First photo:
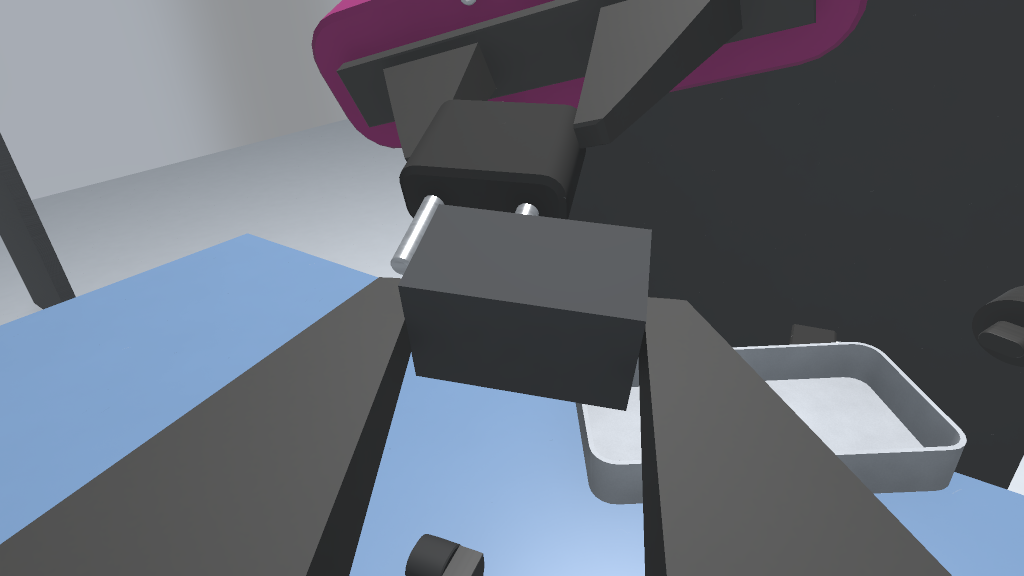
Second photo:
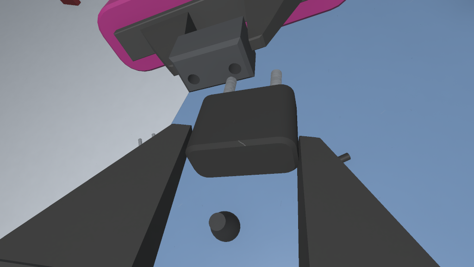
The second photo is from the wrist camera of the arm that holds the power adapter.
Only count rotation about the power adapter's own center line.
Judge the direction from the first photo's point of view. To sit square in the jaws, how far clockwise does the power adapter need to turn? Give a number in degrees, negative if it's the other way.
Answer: -16
